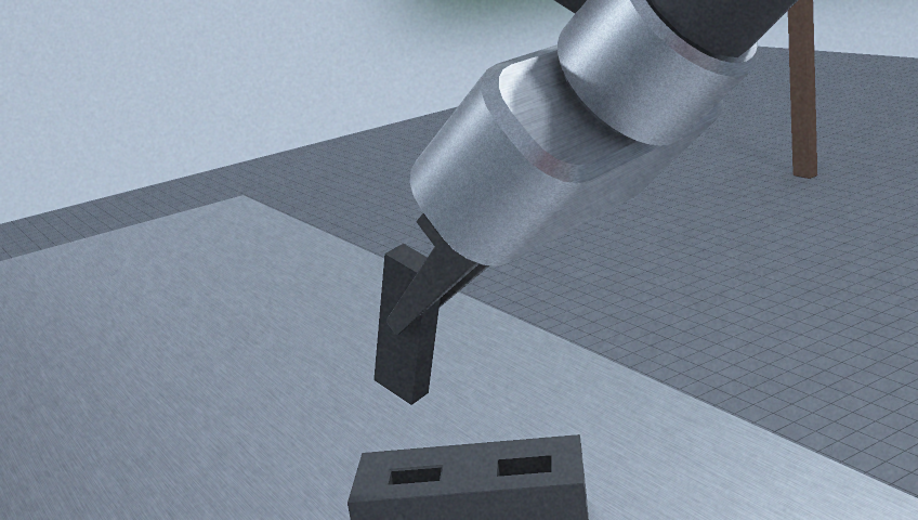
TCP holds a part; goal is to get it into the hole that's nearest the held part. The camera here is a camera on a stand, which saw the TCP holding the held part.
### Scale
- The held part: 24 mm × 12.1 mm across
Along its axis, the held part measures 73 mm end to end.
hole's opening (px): (414, 474)
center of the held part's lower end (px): (401, 386)
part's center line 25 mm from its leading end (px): (405, 345)
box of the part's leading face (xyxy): [373, 368, 428, 405]
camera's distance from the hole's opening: 55.0 cm
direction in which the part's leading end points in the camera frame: [-0.11, 0.81, 0.57]
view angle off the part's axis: 48°
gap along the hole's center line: 47 mm
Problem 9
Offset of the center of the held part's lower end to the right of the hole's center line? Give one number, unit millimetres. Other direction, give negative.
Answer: 0
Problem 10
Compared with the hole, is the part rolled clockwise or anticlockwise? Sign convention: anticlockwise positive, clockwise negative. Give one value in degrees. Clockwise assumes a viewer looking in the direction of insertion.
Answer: -36
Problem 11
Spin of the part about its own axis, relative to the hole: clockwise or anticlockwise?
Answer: clockwise
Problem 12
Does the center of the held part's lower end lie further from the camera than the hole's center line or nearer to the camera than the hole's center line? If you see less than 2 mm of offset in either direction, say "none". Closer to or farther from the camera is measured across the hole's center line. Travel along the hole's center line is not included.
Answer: none
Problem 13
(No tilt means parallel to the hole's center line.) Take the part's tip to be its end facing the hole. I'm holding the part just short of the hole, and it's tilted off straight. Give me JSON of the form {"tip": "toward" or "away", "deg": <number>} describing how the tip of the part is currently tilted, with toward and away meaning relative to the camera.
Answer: {"tip": "away", "deg": 18}
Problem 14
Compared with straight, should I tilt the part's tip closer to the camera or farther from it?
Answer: Closer to the camera.
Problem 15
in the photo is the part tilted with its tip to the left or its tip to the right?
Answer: left
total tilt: 21°
